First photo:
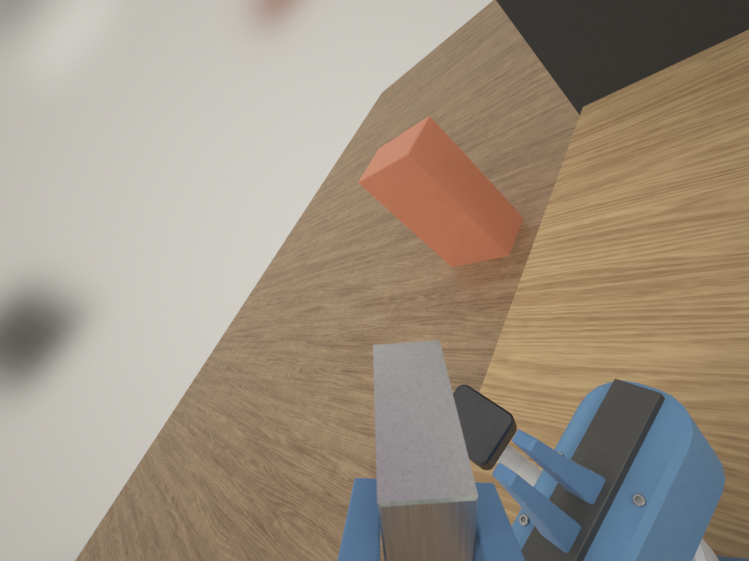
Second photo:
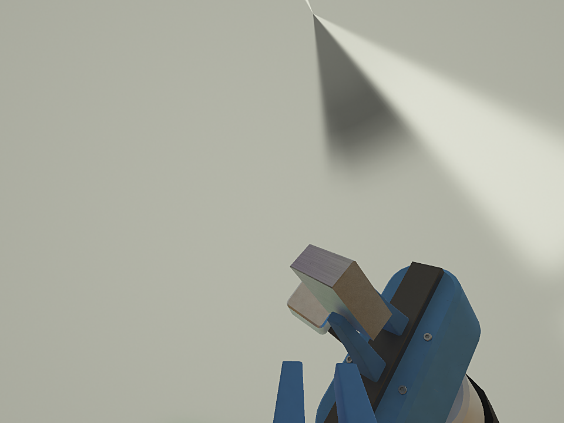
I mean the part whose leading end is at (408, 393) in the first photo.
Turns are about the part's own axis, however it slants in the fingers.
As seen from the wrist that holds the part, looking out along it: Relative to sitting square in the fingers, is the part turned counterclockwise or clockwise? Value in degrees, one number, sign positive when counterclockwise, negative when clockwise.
6

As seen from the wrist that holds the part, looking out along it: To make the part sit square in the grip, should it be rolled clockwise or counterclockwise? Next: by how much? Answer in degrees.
6° clockwise
